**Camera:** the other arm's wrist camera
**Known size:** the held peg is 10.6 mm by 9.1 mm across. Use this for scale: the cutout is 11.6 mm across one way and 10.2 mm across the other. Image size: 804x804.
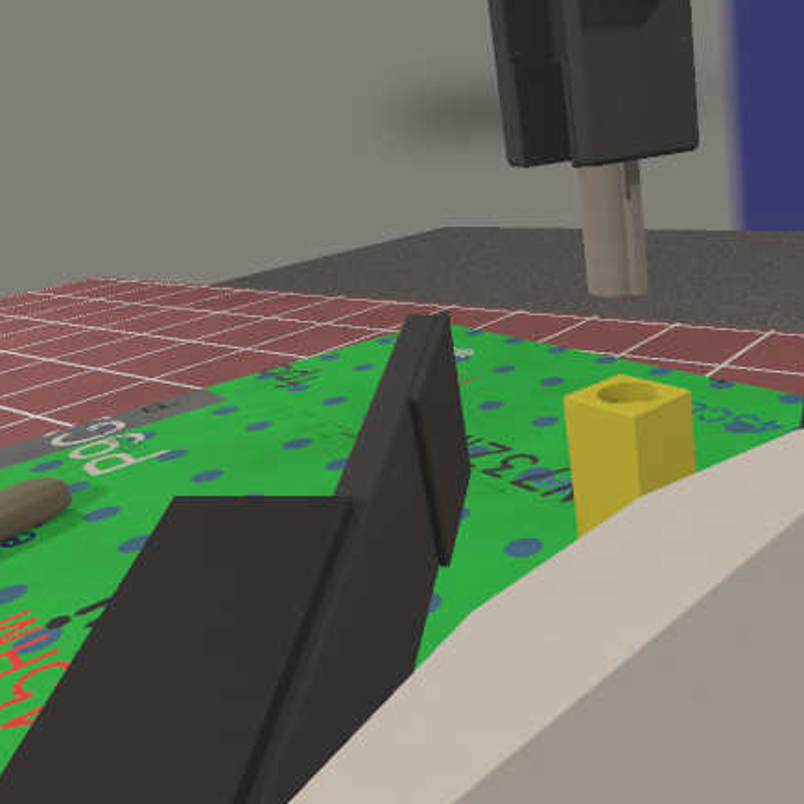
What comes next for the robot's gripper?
It's lined up and straight, so slide it straight in.
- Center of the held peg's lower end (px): (616, 289)
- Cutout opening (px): (626, 392)
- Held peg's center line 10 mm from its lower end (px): (611, 228)
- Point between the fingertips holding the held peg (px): (604, 158)
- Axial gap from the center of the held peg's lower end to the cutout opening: 18 mm
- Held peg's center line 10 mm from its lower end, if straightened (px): (610, 228)
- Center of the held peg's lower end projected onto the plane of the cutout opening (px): (625, 392)
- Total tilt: 1°
